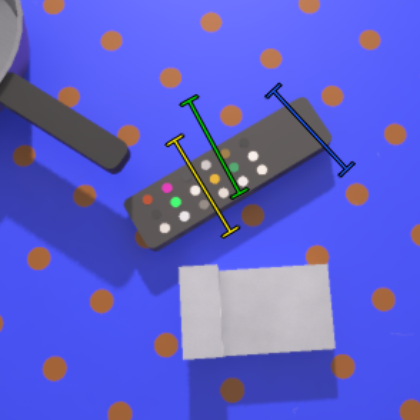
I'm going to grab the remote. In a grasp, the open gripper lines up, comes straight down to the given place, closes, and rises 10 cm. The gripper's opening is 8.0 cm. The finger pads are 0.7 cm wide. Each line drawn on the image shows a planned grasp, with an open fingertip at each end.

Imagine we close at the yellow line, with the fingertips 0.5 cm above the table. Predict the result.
It's held firmly, and lifts cleanly.
